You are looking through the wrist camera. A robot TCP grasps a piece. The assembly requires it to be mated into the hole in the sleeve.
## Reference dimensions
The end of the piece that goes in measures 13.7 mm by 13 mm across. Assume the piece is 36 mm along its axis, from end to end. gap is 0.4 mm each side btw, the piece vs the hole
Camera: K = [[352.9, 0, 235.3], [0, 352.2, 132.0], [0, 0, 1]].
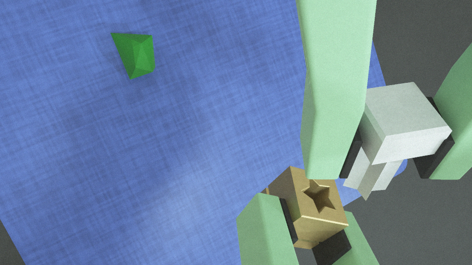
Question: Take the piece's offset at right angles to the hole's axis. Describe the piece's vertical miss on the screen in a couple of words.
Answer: Too far down

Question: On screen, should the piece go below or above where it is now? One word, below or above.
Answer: above

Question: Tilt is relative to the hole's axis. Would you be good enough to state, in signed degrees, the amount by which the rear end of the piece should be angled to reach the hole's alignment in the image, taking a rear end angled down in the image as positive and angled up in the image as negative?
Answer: +16°

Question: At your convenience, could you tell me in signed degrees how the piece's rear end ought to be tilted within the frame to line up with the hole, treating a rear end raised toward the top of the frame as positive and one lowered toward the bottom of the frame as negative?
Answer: -16°

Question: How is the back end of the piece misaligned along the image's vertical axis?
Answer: Tilted up

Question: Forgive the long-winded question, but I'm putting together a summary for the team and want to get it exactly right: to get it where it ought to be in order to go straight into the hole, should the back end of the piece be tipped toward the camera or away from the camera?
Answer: Away

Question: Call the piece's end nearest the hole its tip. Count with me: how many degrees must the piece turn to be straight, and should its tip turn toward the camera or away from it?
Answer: 24 degrees, toward the camera.

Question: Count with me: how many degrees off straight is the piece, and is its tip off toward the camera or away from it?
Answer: 24 degrees, away from the camera.

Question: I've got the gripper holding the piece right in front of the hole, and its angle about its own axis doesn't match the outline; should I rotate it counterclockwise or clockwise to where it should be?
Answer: Rotate it 6° clockwise.

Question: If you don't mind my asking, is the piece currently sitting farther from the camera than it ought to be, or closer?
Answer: farther

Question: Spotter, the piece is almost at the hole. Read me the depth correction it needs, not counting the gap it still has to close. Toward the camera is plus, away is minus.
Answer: +3.3 mm
